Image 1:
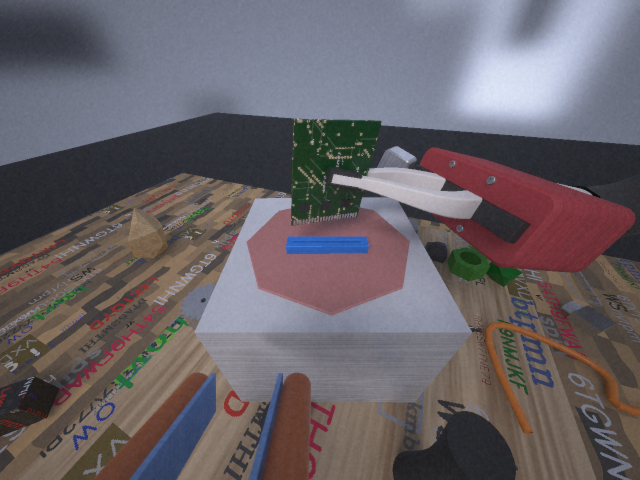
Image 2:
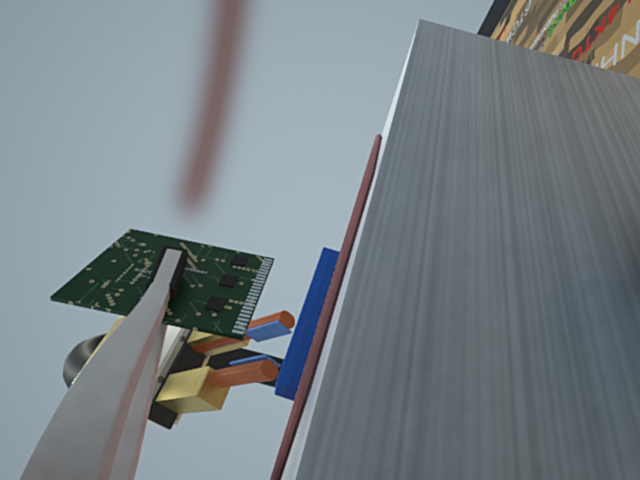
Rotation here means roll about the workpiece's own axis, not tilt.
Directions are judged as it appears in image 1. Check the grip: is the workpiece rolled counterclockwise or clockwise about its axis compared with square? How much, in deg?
Counterclockwise, 11°

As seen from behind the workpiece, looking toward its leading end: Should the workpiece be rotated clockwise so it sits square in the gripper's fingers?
Yes
